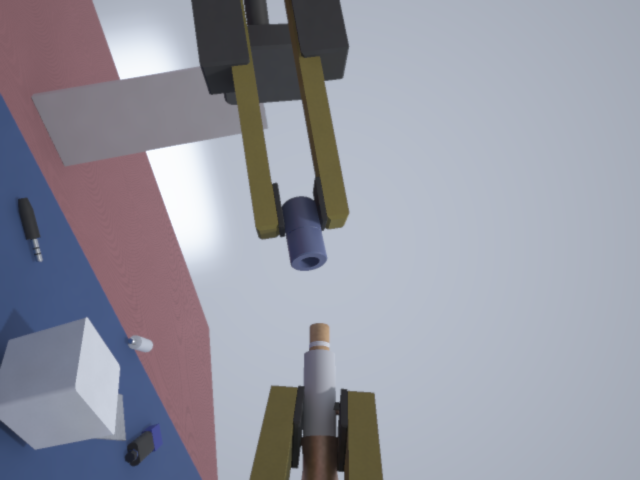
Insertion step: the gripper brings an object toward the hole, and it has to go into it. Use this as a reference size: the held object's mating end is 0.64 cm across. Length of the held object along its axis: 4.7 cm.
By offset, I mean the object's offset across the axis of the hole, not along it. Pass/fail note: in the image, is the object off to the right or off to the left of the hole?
Off to the left
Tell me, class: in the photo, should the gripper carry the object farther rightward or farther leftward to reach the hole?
It should carry it farther rightward.
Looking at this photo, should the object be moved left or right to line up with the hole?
It should be moved right.
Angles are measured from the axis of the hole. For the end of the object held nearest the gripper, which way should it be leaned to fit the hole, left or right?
right
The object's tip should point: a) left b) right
a
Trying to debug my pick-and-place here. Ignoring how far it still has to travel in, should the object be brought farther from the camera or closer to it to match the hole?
Closer
